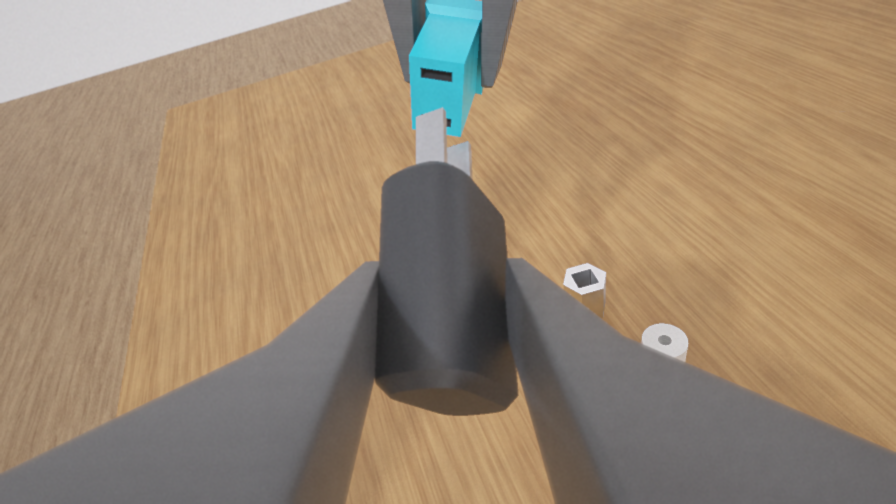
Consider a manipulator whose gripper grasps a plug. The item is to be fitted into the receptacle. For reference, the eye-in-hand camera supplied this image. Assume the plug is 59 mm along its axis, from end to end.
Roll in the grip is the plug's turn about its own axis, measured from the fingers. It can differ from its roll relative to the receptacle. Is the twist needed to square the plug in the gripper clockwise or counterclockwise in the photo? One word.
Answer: clockwise
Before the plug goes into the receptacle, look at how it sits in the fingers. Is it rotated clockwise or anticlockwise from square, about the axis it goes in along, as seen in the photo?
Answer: It's rotated anticlockwise from square.
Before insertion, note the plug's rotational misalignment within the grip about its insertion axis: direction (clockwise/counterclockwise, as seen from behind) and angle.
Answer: Counterclockwise, 26°
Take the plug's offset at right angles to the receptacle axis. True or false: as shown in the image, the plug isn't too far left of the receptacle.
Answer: True
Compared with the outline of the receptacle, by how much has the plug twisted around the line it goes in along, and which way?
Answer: Anticlockwise, 26°.
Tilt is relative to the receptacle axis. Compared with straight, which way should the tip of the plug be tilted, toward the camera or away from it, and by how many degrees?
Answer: Away from the camera, 8°
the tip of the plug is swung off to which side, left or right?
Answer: left
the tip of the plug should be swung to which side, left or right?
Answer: right
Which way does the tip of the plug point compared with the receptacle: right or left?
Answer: Left
